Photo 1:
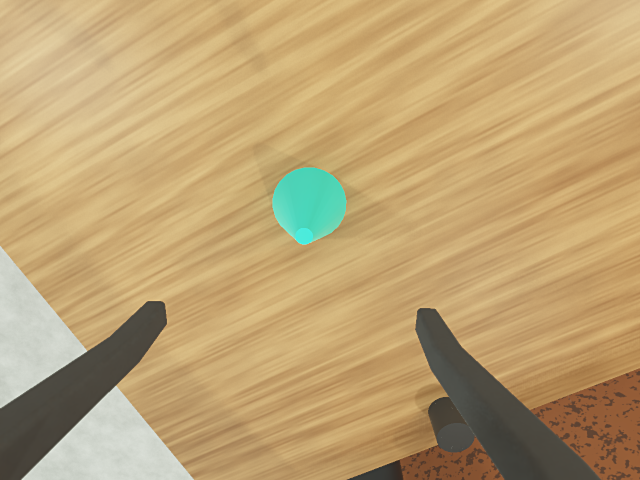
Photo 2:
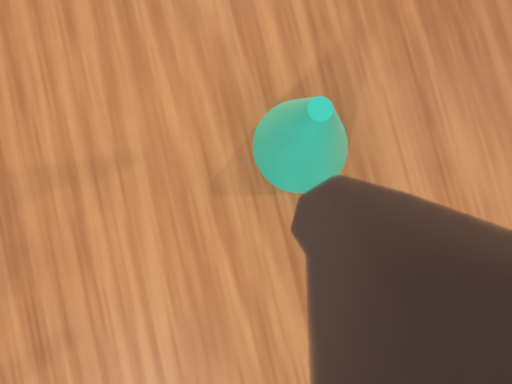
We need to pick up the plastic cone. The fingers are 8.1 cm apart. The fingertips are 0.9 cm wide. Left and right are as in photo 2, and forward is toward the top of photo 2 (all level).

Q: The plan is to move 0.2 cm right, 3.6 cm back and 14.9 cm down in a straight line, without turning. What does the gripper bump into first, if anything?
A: The plastic cone
